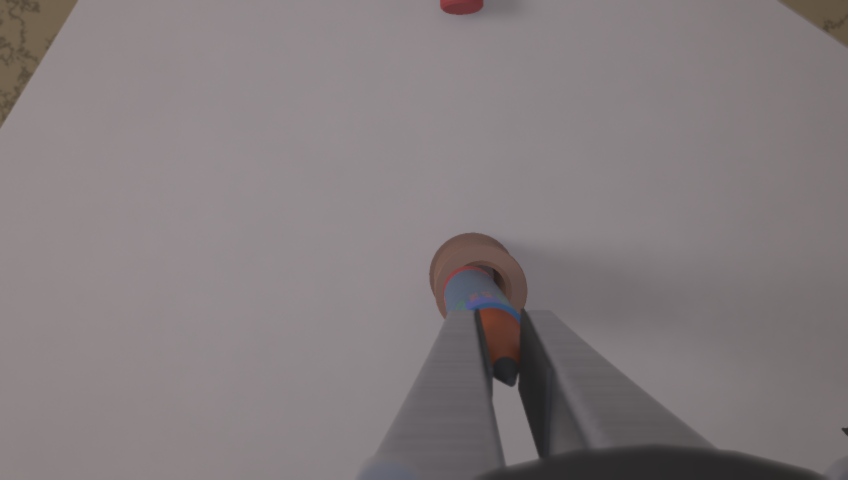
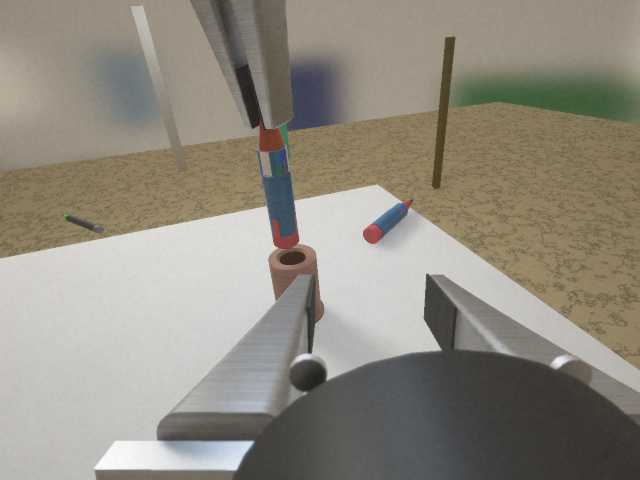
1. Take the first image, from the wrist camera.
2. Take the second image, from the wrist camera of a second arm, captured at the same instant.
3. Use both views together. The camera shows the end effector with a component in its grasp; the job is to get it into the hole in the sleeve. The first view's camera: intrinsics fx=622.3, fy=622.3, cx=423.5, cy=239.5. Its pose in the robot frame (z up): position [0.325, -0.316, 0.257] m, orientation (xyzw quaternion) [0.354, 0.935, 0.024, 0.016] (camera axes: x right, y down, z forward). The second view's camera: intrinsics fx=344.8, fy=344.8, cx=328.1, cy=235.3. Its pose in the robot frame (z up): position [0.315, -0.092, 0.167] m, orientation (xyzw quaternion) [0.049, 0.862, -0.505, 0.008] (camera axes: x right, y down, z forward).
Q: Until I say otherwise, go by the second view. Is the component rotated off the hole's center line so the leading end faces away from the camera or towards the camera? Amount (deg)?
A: Away, 2 degrees
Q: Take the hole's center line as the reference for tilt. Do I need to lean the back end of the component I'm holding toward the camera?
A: No.
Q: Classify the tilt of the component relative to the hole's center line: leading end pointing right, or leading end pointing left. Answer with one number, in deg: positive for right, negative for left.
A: 1
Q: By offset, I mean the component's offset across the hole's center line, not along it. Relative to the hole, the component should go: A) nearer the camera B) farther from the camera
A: A
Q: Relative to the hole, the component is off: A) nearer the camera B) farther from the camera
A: B
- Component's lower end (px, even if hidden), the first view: (468, 291)
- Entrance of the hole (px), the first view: (481, 291)
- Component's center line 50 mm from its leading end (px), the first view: (485, 326)
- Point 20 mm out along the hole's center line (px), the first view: (486, 300)
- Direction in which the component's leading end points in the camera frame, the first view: [-0.01, -0.09, 1.00]
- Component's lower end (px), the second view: (286, 242)
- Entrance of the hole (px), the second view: (292, 256)
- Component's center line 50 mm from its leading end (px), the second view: (275, 169)
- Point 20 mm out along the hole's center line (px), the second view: (288, 229)
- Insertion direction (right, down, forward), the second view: [0.06, 0.87, 0.49]
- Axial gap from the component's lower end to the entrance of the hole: 8 mm
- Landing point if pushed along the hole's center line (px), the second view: (288, 253)
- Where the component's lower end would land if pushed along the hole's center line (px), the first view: (467, 287)
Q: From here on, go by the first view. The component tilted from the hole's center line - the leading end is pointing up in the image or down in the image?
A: Up
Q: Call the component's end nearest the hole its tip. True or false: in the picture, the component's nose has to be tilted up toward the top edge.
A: False
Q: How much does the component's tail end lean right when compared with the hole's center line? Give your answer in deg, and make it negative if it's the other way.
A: 1
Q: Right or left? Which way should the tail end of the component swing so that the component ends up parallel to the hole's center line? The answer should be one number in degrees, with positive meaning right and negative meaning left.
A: -1
